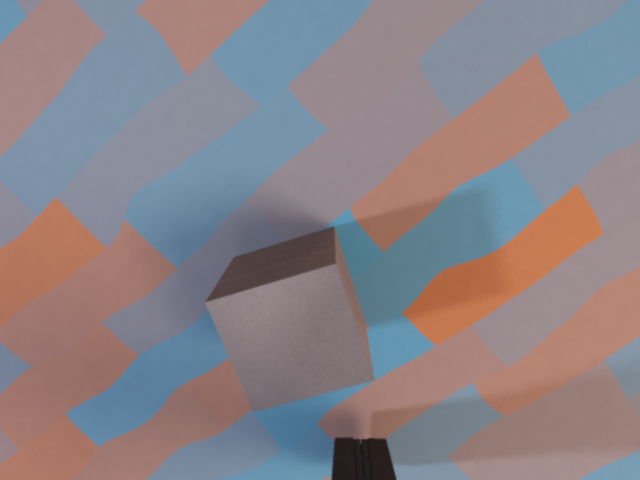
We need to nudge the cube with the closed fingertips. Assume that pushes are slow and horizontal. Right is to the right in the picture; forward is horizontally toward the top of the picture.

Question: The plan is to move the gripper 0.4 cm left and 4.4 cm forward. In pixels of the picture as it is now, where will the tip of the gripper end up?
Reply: (349, 330)

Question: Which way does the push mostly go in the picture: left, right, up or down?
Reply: up

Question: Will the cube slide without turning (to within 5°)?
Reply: No

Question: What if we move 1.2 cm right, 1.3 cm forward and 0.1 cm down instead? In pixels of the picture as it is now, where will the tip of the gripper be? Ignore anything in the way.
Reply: (402, 425)
